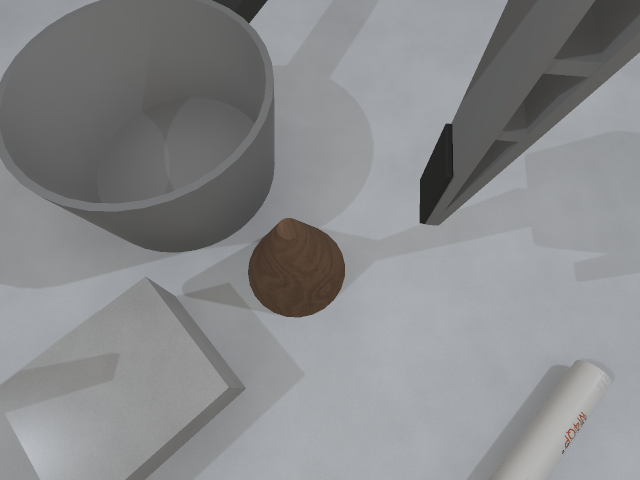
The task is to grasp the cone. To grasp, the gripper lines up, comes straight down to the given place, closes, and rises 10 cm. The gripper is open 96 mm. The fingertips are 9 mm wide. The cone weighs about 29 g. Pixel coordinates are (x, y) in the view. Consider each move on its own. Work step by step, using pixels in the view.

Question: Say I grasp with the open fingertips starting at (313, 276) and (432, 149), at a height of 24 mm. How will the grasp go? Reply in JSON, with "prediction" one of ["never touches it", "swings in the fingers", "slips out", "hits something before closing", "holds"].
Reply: Way in: a finger hits the cone at (305, 260).
Answer: {"prediction": "hits something before closing"}

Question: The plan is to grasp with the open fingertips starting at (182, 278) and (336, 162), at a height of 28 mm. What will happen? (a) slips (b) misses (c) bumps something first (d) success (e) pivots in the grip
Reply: Way in: clear.
Between the pads: nothing. They close 3 mm to the side of it.
Answer: b

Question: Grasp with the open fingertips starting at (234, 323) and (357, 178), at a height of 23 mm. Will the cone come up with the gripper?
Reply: Way in: clear.
The fingers overlap it by 32 mm from their tips.
Width at the pads: 34 mm
Once gripped, the pads press on it about 20° from head-on.
Weight: about 29 g
Center of mass: (294, 258), 0 mm horizontally from the middle of where it's gripped
The pads can hold that.
Answer: Yes.
